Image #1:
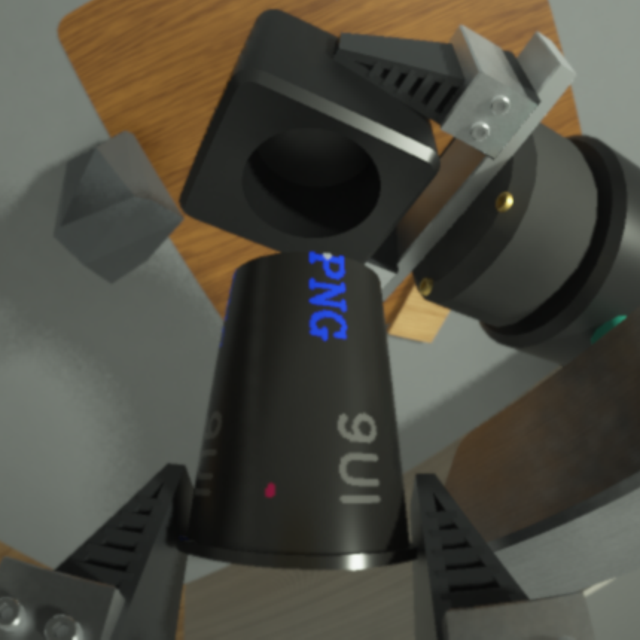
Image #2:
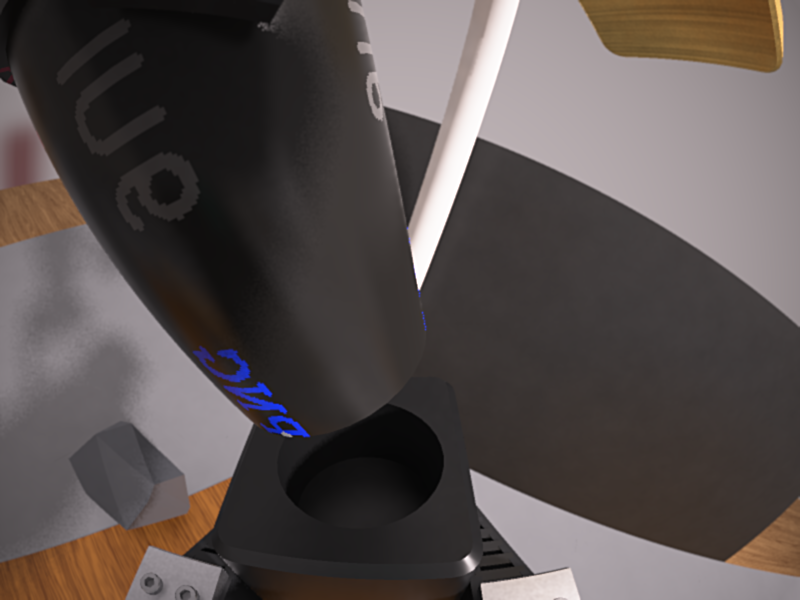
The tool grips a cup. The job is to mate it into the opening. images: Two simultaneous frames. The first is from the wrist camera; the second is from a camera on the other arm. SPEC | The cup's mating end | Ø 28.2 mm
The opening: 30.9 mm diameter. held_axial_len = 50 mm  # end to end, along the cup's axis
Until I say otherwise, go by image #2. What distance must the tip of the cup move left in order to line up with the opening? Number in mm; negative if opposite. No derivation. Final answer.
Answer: -3.4

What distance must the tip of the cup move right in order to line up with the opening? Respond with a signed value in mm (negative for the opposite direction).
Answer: 3.4

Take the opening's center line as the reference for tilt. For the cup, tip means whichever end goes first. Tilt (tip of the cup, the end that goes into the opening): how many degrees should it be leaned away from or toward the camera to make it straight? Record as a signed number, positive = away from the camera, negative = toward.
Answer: -5.6°

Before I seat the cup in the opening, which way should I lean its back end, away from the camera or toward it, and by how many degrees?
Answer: Away from the camera, by 5.6 degrees.

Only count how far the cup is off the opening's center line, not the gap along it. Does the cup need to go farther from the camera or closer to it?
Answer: Farther from the camera, by 1.4 mm.

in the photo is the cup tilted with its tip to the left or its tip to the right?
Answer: right

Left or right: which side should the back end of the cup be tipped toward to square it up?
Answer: Right
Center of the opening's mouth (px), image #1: (311, 187)
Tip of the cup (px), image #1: (306, 285)
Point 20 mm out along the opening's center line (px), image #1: (305, 252)
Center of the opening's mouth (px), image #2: (359, 455)
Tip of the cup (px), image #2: (325, 350)
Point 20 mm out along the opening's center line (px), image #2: (351, 372)
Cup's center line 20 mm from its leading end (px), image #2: (261, 220)
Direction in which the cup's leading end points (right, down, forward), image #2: [0.26, 0.80, 0.54]
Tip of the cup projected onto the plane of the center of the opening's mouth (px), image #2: (342, 463)
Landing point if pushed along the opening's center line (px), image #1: (313, 200)

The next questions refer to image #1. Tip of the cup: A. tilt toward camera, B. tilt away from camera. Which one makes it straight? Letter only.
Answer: B

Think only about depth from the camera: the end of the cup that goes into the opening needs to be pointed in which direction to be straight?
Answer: Away from the camera

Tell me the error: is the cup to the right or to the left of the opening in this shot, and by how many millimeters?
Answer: To the right, 0.8 millimeters

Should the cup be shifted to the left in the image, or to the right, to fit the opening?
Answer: It should be shifted to the left.
